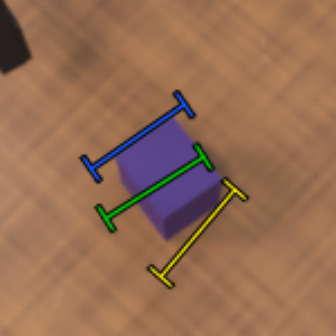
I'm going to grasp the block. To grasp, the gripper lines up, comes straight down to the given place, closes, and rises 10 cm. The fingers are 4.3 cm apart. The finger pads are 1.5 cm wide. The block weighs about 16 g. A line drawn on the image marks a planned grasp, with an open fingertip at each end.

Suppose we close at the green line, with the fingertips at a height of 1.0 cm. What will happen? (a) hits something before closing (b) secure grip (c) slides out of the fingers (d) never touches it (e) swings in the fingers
b
